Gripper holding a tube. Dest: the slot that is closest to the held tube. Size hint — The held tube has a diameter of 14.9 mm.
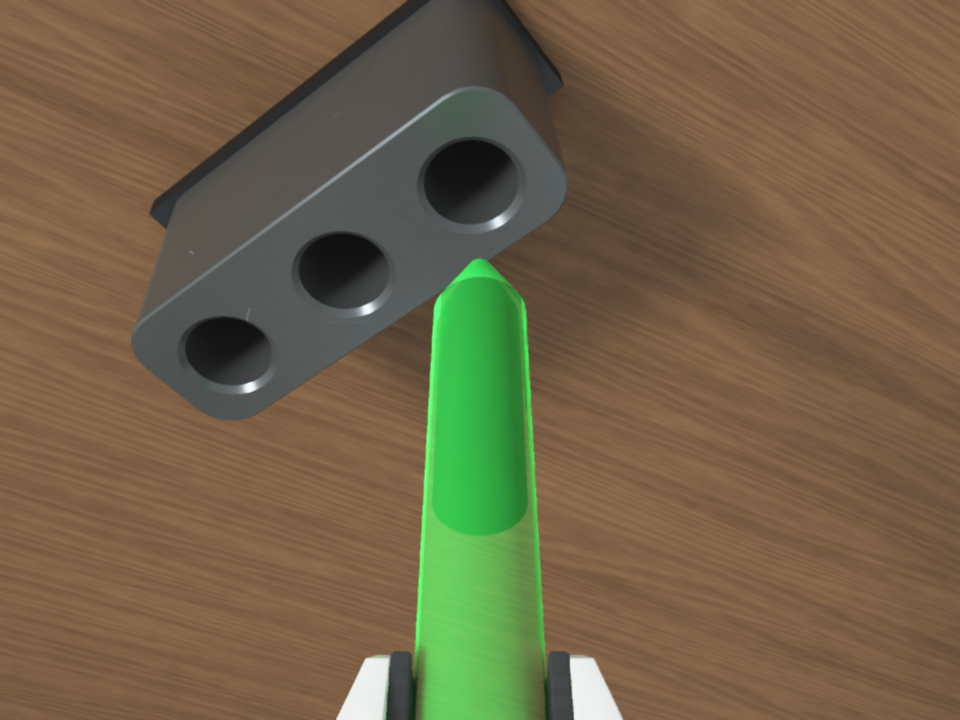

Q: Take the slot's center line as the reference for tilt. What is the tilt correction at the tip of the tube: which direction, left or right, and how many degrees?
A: Left, 3°
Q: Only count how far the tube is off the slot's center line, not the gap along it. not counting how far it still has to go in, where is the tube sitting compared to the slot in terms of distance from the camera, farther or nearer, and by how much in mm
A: farther, 2 mm
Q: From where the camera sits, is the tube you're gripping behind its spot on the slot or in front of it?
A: Behind
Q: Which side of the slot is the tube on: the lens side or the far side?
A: the far side
